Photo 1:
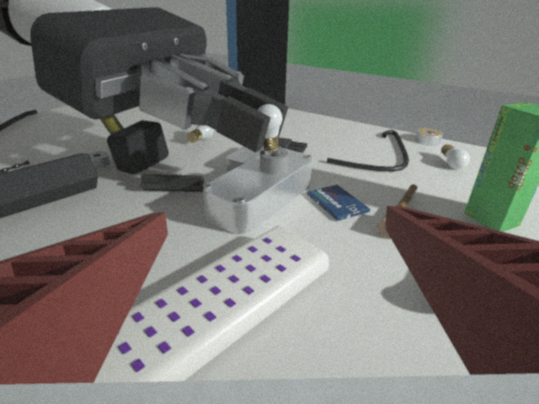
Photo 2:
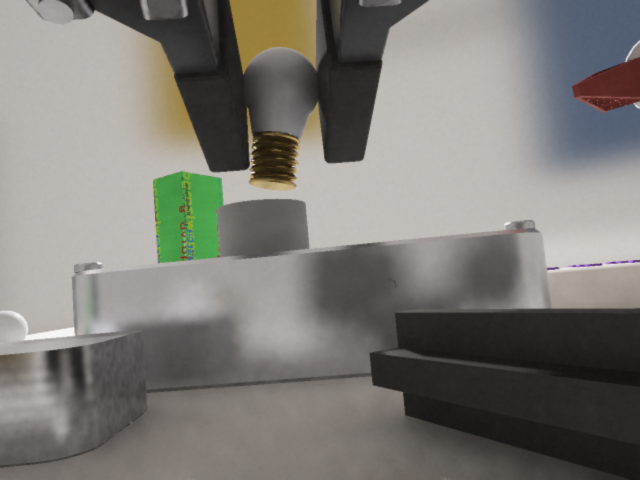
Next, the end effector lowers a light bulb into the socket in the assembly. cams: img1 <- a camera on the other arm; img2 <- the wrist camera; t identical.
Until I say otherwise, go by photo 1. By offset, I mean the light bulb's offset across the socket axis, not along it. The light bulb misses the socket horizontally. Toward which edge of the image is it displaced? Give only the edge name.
left

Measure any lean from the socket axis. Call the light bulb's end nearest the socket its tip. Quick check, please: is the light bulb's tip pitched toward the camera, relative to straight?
No

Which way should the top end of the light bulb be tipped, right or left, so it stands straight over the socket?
It should be tipped right.

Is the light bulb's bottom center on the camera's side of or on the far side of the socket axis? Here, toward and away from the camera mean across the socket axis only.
Camera's side

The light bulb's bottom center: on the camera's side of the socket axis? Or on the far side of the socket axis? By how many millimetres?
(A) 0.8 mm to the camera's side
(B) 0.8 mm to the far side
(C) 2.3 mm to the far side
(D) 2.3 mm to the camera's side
D
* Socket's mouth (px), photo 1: (274, 152)
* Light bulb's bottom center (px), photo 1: (271, 148)
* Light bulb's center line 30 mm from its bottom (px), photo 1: (267, 111)
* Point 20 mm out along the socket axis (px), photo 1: (274, 127)
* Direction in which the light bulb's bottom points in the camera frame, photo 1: [0.08, 0.77, 0.63]
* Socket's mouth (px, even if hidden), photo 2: (261, 207)
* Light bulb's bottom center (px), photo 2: (272, 186)
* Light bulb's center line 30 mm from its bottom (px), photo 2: (282, 66)
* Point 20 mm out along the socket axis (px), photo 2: (255, 127)
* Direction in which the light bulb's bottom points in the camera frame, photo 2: [-0.08, 0.99, -0.08]
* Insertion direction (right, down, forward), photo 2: [0.09, 0.99, -0.09]
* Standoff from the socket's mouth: 4.8 mm
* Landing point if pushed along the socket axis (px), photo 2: (273, 205)
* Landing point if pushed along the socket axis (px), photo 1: (270, 154)

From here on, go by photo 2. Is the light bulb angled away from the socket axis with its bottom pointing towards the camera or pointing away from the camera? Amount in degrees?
Away, 1.5 degrees
